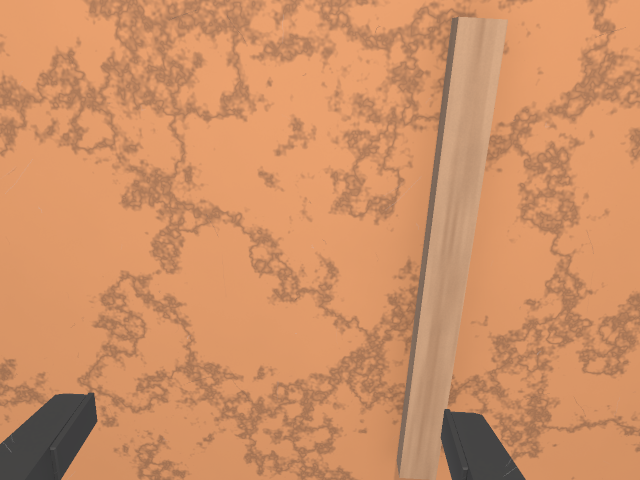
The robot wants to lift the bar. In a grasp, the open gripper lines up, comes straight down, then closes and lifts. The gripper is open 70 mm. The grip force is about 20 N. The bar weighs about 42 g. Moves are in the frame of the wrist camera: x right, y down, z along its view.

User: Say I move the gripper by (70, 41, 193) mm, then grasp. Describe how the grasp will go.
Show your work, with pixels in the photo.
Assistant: Open fingertips: (365, 375) and (492, 381)
Their height above the table: 3 mm
Way in: clear.
The fingers overlap it by 11 mm from their tips.
Width at the pads: 20 mm
Once gripped, the pads press on it head-on.
Weight: about 42 g
Center of mass: (442, 277), 63 mm horizontally from the middle of where it's gripped
The pads can hold that.
Answer: It's held firmly, and lifts cleanly.

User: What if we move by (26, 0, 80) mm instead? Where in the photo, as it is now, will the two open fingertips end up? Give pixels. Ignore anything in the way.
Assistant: (264, 337) and (466, 346)

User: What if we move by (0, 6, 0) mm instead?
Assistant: (96, 437) and (442, 453)
